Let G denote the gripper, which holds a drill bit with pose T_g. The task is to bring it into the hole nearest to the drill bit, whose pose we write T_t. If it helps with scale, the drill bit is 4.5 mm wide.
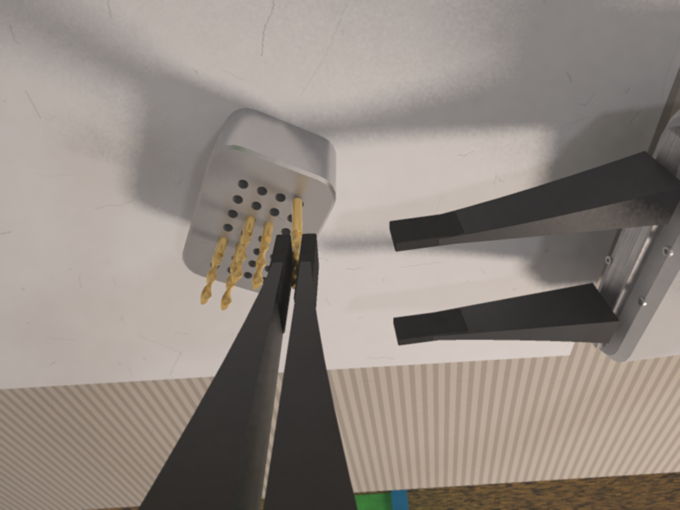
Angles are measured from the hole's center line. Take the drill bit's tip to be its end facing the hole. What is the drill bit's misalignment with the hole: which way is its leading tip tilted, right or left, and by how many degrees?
Left, 3.8 degrees
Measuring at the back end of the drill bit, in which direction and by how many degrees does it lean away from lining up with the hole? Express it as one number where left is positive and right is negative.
-3.8°
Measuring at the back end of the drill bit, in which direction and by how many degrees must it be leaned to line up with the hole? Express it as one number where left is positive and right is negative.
+3.8°
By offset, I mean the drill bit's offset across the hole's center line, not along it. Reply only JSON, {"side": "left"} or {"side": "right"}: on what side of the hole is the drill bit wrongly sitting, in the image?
{"side": "left"}
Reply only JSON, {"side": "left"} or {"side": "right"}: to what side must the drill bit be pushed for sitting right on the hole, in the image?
{"side": "right"}
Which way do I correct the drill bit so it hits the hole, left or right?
right
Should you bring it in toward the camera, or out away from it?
Out away from it
